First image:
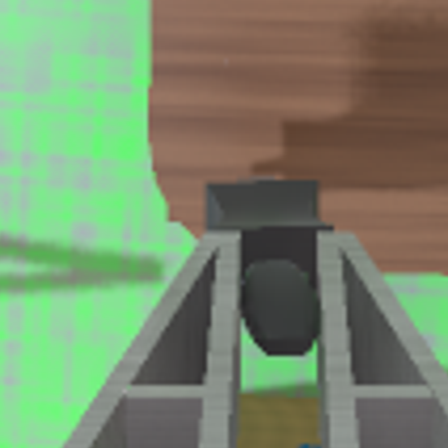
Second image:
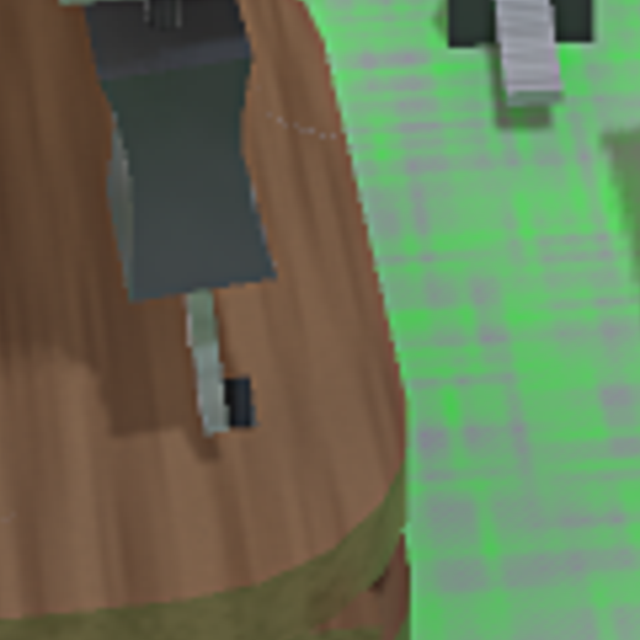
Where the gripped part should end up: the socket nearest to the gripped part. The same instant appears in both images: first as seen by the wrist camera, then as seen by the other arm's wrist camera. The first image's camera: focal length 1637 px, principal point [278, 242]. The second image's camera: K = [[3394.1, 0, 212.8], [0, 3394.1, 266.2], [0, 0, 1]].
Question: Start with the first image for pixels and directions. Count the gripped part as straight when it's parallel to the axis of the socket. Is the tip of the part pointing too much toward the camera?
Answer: No

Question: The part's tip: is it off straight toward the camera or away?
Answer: Away, by 2°.

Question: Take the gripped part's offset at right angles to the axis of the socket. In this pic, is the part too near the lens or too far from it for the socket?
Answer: Too near

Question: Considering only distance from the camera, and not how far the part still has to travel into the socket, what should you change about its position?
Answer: Move it farther from the camera

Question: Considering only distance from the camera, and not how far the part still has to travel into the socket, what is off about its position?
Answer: It is too close to the camera

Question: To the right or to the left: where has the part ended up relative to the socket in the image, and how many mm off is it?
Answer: To the left, 4.5 mm

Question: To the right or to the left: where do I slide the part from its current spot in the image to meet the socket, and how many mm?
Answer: To the right, 4.5 mm

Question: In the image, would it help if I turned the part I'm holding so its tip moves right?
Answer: Yes

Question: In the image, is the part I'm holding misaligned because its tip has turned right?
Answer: No
